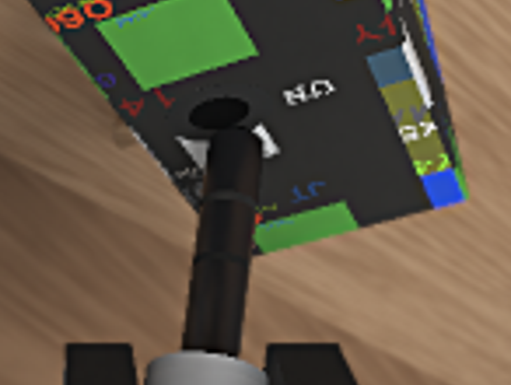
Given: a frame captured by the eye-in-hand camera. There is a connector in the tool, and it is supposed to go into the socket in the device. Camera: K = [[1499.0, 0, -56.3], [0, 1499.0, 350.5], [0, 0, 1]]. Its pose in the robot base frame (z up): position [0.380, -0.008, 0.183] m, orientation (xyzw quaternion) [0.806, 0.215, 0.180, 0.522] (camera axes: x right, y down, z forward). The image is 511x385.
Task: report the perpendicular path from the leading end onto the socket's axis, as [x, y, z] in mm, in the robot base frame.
[-1.7, -0.7, 0.0]

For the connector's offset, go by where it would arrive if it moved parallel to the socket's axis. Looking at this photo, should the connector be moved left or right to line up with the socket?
It should be moved left.

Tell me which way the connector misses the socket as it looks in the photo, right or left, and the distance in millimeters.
Right, 1.6 millimeters

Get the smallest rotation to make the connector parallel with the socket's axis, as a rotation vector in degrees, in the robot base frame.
[-8, 12, 0]

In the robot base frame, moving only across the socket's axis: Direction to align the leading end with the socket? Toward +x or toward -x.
-x

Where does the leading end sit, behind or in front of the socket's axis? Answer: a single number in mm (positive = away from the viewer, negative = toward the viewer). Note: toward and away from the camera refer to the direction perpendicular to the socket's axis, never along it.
0.8

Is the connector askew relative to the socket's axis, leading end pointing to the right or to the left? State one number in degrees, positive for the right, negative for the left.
13.9

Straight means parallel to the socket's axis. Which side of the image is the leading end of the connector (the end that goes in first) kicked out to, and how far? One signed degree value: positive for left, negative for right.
-13.9°
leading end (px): (237, 136)
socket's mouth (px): (218, 113)
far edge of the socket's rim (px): (221, 128)
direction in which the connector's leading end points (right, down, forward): [0.18, -0.91, 0.37]
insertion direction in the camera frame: [-0.07, -0.92, 0.39]
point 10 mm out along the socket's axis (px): (231, 189)
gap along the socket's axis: 2.9 mm
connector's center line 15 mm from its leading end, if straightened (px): (256, 253)
